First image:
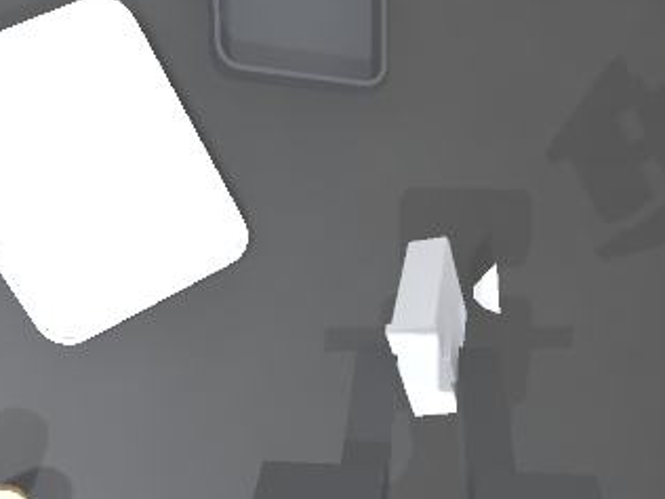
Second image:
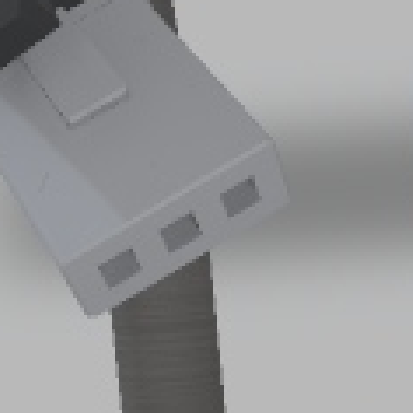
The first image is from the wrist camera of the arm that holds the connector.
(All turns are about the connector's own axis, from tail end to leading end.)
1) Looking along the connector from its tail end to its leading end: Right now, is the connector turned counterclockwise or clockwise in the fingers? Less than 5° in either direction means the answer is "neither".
counterclockwise
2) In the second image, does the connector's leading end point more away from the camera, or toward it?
toward
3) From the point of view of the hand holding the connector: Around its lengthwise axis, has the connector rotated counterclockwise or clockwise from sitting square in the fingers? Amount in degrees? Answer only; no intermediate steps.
16.1° counterclockwise
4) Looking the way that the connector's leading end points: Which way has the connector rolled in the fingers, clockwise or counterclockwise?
counterclockwise
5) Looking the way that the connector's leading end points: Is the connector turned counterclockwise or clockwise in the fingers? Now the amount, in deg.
16.1° counterclockwise
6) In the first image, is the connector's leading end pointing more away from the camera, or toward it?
away
